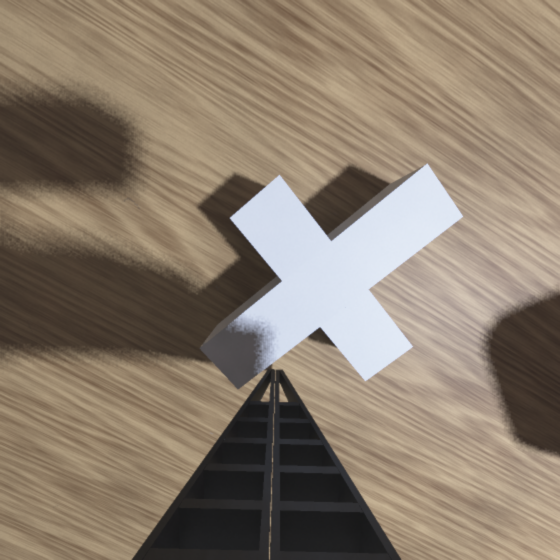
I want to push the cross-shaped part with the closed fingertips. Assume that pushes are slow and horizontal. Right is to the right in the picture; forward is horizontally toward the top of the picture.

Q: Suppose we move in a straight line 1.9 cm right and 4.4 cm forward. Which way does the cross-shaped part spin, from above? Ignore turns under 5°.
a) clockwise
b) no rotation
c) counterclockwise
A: b

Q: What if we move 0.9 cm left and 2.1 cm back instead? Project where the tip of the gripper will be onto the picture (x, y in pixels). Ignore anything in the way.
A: [257, 413]

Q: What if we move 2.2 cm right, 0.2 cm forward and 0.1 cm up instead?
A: [322, 371]
